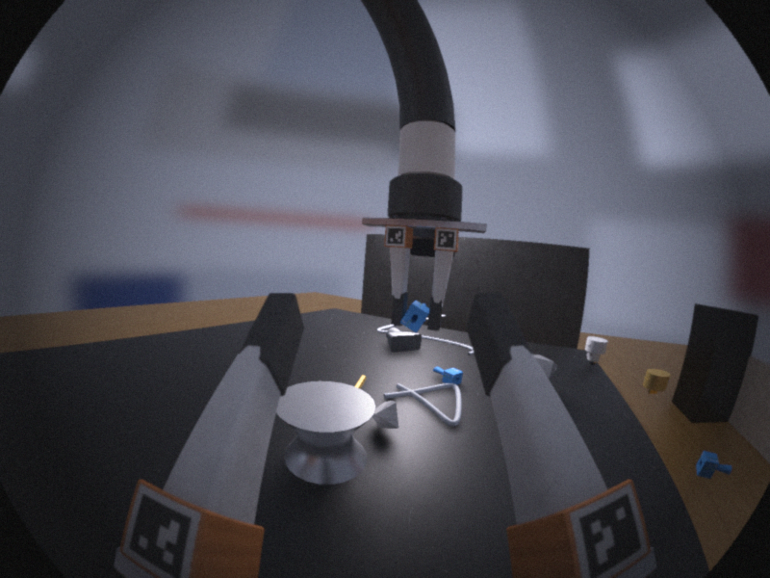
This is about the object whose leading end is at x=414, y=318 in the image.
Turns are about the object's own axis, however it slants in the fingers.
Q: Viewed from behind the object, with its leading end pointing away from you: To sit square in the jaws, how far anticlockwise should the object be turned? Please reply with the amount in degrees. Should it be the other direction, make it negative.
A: -26
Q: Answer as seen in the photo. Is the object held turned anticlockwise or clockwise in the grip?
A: clockwise
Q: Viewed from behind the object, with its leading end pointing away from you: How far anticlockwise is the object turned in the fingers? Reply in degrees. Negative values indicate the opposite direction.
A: +26
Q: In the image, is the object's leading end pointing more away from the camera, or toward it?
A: toward
